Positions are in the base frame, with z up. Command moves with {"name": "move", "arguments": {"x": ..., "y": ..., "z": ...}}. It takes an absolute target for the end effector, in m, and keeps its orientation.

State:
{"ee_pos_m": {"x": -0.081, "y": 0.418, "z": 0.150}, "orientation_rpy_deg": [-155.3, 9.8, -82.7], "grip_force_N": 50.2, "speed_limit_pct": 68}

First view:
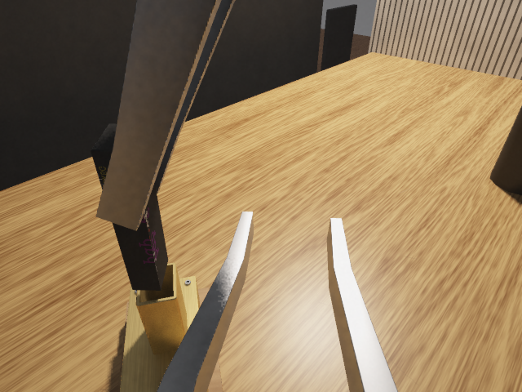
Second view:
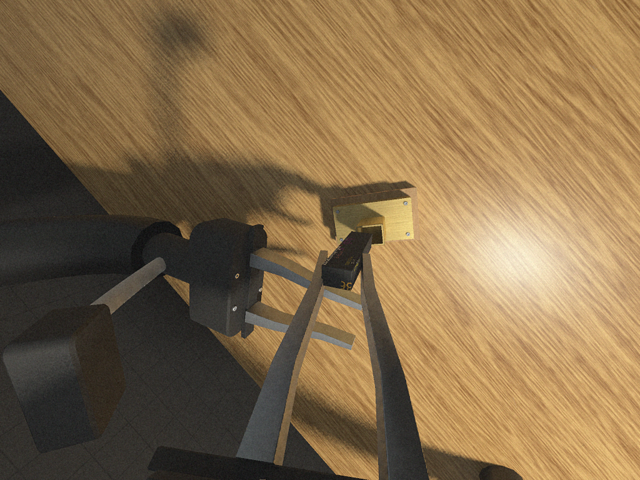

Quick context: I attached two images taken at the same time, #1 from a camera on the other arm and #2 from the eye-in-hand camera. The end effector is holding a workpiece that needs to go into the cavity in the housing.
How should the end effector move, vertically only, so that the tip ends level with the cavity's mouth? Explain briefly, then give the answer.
Now at {"x": -0.081, "y": 0.418, "z": 0.150}
Move by {"x": 0.000, "y": 0.000, "z": -0.013}
x: -0.081 + 0.000 = -0.081
y: 0.418 + 0.000 = 0.418
z: 0.150 - 0.013 = 0.137
Answer: {"name": "move", "arguments": {"x": -0.081, "y": 0.418, "z": 0.137}}
